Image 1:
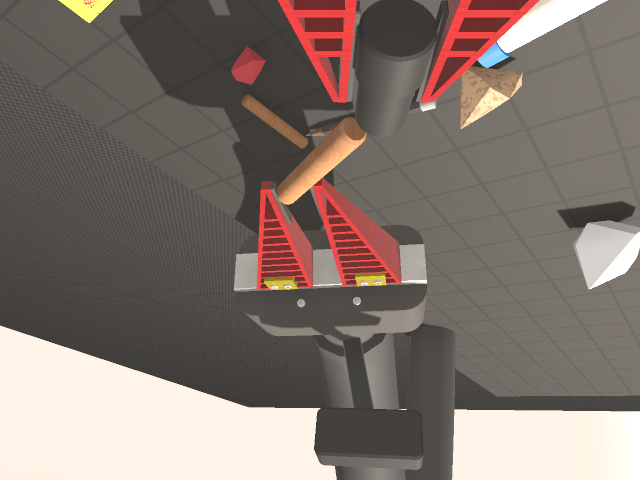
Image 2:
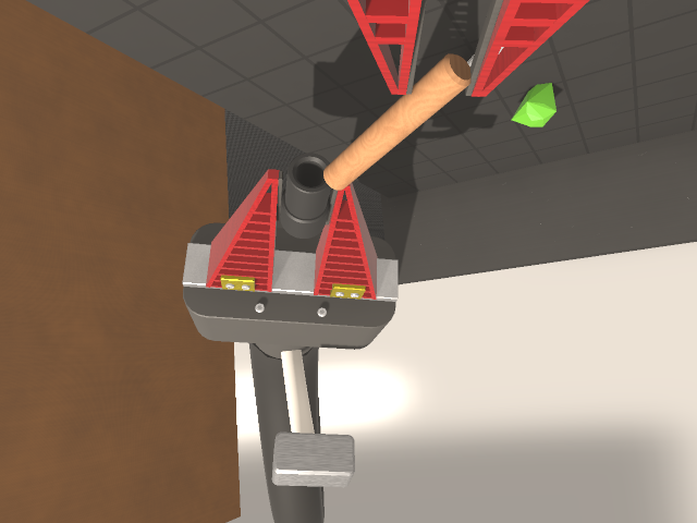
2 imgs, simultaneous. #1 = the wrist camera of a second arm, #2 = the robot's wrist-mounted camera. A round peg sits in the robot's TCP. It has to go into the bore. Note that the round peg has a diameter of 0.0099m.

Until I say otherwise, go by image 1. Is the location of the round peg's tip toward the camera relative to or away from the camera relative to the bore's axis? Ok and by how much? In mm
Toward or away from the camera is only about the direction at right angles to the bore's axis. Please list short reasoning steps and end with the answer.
Image 1: leading end at (354, 129), bore at (380, 114)
Image 2: leading end at (334, 178), bore at (310, 172)
Let g be the gap along the axis, d the offset away from image 1's camera, and s the offset to the right in image 1
s ≈ -7.5 mm
In image 1 it looks 6.0 mm out along the axis: 0.54 g - 0.84 d - 0.03 s = 6.0
In image 2 it looks -0.8 mm out along the axis: 0.49 g + 0.84 d - 0.22 s = -0.8
Solving: g = 3.2 mm, d = -4.8 mm
Answer: toward, 4.8 mm

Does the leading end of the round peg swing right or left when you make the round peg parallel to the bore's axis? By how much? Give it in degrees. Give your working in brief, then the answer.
Leading end at (354, 129)
50 mm back along its center line: (298, 182)
If it were straight, that would be at (346, 192)
The difference has a component of 48.3 px left
At about 2.41 px/mm, that's 48.3 / 2.41 = 20.0 mm
Its back end leans asin(20.0 / 50) = 24° that way, so its leading end points right
Answer: left, 24°
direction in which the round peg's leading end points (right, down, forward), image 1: [0.40, -0.24, -0.89]
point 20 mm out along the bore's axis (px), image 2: (315, 142)
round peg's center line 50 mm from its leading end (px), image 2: (422, 100)
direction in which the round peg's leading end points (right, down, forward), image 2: [-0.53, 0.33, 0.78]
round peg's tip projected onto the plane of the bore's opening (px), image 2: (332, 183)
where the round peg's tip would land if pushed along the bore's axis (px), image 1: (355, 124)

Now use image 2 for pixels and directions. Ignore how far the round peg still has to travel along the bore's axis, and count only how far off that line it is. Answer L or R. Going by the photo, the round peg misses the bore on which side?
R
